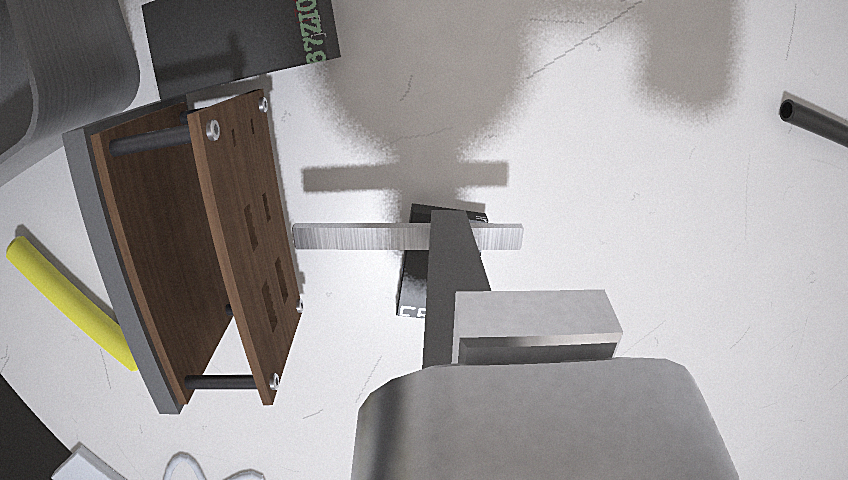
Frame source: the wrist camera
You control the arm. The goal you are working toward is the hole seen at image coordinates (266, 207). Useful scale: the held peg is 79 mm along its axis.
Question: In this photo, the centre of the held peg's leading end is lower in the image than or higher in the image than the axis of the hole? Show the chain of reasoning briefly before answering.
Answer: Tip at [293, 236], hole at [266, 207]
Gap along the axis ≈ 7.9 mm
Pushed straight in, it lands at [272, 238]
Its miss has a component of 31.6 px toward the bottom of the picture
Scale that way ≈ 2.87 px/mm
Offset = 31.6 / 2.87 = 11.0 mm
Final answer: lower
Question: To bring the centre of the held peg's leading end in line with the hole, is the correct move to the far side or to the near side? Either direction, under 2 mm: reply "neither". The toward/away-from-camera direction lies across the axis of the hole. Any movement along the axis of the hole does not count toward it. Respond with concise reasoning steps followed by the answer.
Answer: Tip at [293, 236], hole at [266, 207]
Gap along the axis ≈ 7.9 mm
Pushed straight in, it lands at [272, 238]
Its miss has a component of 3.3 px to the far side
Scale that way ≈ 0.85 px/mm
Offset = 3.3 / 0.85 = 3.9 mm
Final answer: near side
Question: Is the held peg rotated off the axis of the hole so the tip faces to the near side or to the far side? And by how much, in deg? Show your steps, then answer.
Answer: If it were straight, the held peg would be seen about 75° from end-on
It's seen about 75° from end-on
Its back end leans 75 - 75 = 0°
Final answer: 0°
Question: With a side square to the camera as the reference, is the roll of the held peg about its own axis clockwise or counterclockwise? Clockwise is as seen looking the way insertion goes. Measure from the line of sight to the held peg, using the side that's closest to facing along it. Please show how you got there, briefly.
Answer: Across its tip, its midline runs from [292, 227] to [295, 245]
Square to the camera, that would run from [293, 225] to [293, 247]
So it's rolled about 33° counterclockwise
Final answer: counterclockwise
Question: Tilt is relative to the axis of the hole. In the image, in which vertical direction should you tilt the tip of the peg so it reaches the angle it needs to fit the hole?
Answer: Down
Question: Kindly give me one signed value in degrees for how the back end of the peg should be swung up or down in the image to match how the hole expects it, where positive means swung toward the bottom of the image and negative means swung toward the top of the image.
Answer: -5°
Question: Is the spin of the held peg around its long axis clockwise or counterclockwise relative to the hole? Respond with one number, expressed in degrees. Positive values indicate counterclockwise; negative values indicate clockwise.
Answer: 10
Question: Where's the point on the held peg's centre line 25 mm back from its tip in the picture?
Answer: [364, 236]
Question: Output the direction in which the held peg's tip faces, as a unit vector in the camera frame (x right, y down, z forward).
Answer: [-1.00, 0.00, 0.00]
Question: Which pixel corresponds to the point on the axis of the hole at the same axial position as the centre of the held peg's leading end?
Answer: [288, 205]
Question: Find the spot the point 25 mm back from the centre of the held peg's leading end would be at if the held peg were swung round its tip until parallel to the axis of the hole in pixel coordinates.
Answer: [364, 230]
